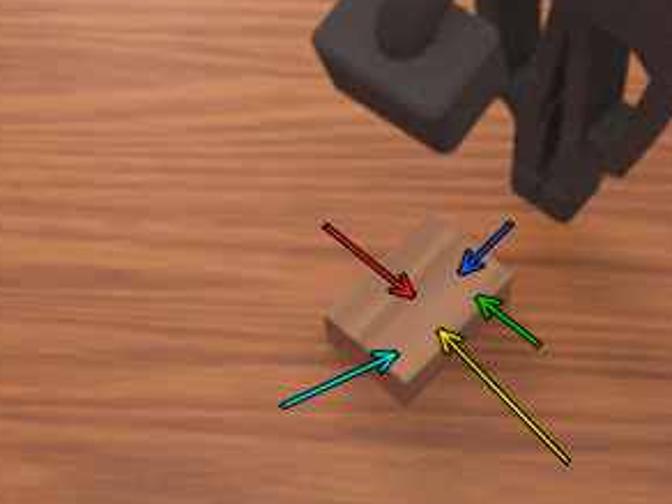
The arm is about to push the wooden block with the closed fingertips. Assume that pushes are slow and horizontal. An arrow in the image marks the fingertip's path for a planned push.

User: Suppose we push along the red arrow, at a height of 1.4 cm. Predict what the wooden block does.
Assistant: It slides along with almost no turn.
